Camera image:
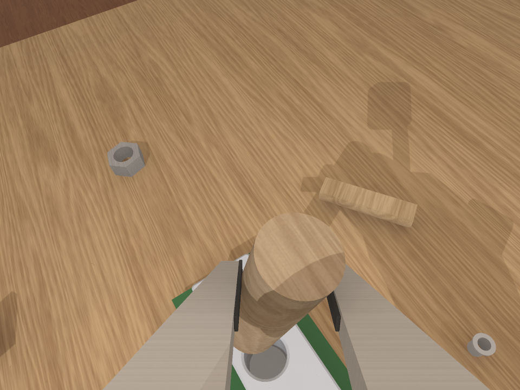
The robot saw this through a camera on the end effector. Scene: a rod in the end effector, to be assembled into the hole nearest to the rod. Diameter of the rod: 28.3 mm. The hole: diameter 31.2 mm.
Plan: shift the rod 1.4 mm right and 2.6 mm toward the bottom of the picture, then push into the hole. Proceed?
No. That move goes the wrong way. Swing the rod's back end 14° left and 2° toward the top of the picture, pivoting on its lower end. Shift the rod 1.4 mm right and 2.6 mm toward the top of the picture. Then slide it straight in.

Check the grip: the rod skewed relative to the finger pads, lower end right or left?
Left

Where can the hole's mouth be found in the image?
[265, 354]

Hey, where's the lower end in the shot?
[252, 324]

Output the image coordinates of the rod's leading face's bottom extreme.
[251, 354]

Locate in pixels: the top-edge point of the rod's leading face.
[252, 296]

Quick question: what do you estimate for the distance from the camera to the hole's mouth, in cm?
29.1 cm

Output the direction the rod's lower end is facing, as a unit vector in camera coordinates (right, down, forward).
[-0.17, 0.52, 0.84]

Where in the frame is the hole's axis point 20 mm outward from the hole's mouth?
[263, 348]

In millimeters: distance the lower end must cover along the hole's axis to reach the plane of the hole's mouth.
Hard to tell when looking along the axis: about 86 to 116 mm. A look from the side would settle it.

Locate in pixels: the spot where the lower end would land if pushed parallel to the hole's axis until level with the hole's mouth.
[263, 358]
